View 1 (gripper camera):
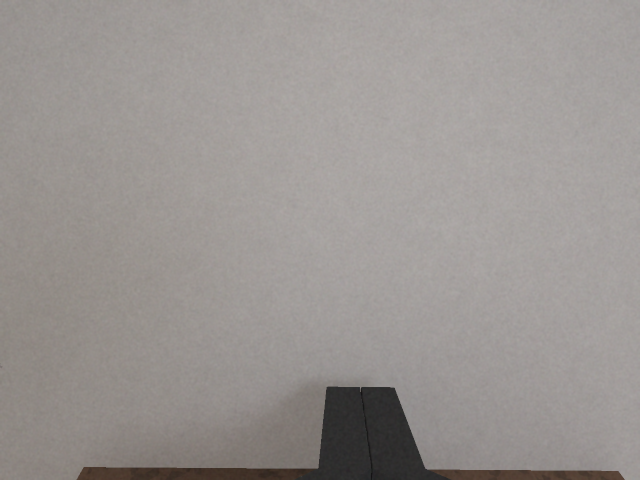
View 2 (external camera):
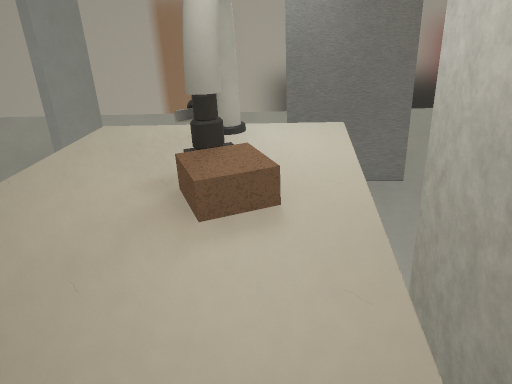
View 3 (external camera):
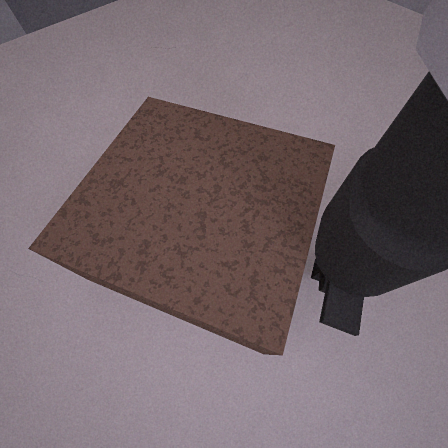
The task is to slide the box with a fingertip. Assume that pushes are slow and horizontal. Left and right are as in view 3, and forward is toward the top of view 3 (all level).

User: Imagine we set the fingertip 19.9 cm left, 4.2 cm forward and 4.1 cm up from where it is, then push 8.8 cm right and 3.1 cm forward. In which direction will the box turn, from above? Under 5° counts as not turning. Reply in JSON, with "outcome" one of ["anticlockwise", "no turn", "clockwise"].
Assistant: {"outcome": "clockwise"}
